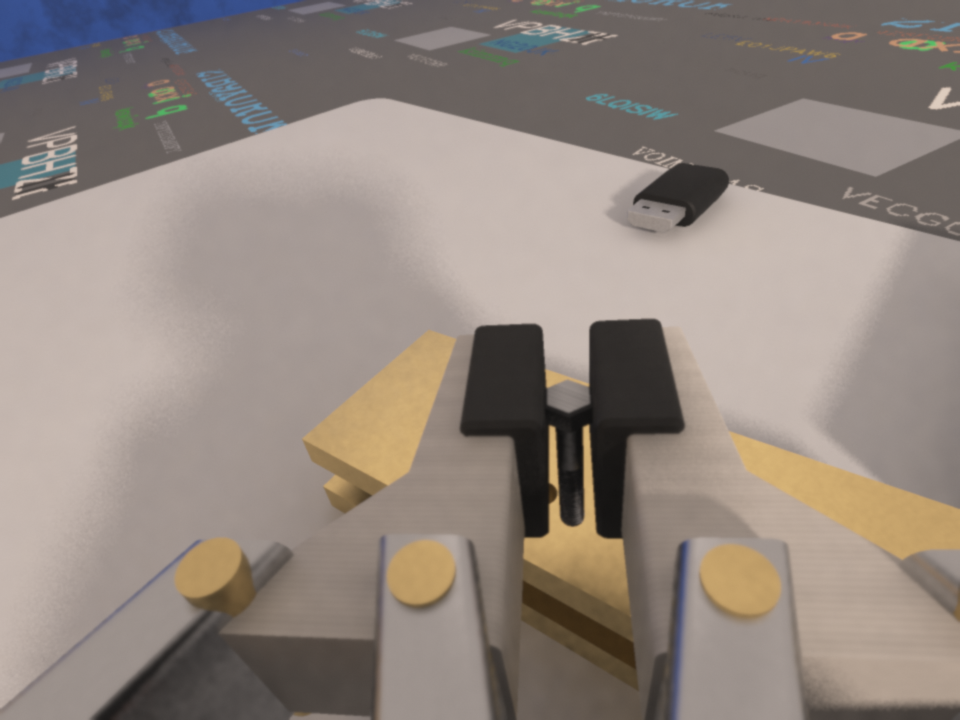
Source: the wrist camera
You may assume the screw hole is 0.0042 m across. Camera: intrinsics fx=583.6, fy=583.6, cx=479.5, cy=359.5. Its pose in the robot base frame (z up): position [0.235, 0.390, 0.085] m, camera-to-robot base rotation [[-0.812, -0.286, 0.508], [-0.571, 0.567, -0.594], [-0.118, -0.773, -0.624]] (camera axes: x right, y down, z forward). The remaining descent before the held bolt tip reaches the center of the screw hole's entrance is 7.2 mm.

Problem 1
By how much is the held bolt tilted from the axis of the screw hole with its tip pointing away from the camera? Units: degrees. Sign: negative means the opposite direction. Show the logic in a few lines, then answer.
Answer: If it were straight, the held bolt would be seen about 36° from end-on
It's seen about 35° from end-on
Its top leans 36 - 35 = 1° closer to the camera, so its tip points farther from the camera
Answer: 1
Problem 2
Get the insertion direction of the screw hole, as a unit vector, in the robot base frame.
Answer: [0.00, 0.00, -1.00]
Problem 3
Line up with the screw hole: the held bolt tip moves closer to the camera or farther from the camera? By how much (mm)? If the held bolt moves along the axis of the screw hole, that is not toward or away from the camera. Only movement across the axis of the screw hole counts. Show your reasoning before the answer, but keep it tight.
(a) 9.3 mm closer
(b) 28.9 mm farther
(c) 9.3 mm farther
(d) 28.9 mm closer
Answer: Tip at (572, 516), screw hole at (542, 493)
Gap along the axis ≈ 7.2 mm
Pushed straight in, it lands at (573, 551)
Its miss has a component of 58.6 px closer to the camera
Scale that way ≈ 6.31 px/mm
Offset = 58.6 / 6.31 = 9.3 mm
Answer: c
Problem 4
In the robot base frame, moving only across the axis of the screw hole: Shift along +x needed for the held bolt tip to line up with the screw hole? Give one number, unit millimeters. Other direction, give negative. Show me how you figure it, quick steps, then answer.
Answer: Move right ≈ -3.6 mm, along [-0.85, -0.53, 0.00]
Move farther from the camera ≈ 9.3 mm, along [0.53, -0.85, 0.00]
x: -3.6 × -0.85 + 9.3 × 0.53 = 8.0 mm
Answer: 8.0
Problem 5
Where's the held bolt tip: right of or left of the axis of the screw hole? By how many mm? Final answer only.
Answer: Right, 3.6 mm
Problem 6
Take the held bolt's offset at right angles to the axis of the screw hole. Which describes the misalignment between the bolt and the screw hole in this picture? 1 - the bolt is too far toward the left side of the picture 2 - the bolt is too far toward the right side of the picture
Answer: 2
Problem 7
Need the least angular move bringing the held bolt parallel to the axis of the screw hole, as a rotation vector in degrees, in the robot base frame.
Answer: [1, 0, 0]
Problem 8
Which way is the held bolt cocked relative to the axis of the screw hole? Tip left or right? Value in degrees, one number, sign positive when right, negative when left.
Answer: 0
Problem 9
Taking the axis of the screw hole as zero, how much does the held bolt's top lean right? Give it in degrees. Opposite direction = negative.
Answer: 0
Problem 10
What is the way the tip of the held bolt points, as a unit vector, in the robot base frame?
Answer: [0.01, -0.01, -1.00]
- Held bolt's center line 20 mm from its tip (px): (568, 396)
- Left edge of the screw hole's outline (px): (527, 493)
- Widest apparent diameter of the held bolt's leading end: 25 px
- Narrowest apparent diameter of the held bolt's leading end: 21 px
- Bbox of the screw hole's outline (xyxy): [527, 481, 557, 505]
